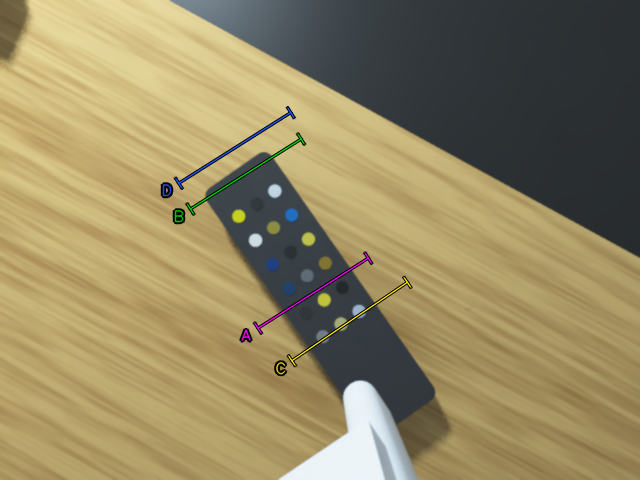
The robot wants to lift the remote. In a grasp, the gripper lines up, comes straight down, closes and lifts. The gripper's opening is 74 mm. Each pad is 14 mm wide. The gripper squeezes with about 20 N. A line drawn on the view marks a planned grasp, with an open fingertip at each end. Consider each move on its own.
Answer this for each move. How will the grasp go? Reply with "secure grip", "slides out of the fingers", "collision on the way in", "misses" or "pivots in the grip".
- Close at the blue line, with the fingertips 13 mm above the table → misses
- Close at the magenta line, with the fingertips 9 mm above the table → secure grip
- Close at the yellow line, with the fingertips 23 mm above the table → misses
